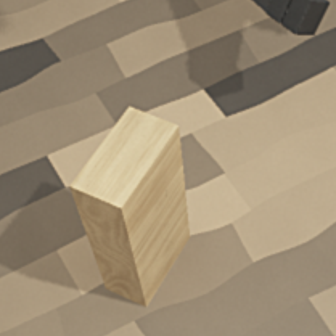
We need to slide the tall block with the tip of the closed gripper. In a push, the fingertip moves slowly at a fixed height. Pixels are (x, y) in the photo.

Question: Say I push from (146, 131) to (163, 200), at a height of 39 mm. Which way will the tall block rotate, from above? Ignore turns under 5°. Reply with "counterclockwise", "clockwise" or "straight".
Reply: clockwise
